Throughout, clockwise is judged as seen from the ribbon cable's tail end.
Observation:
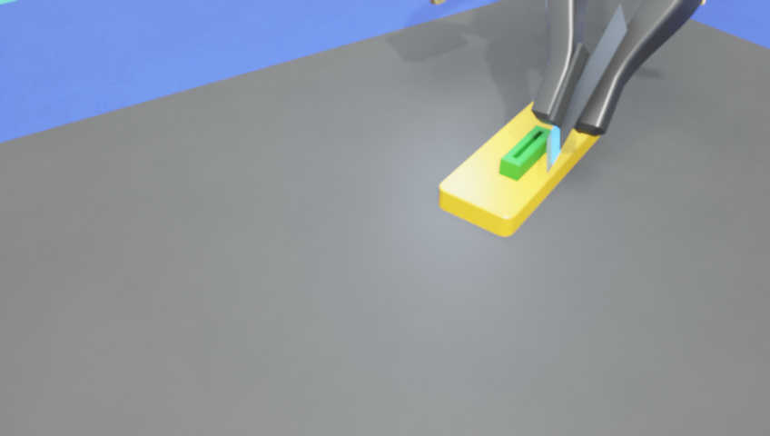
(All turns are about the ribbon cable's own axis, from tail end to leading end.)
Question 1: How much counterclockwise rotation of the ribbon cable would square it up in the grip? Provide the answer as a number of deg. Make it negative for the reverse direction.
-28
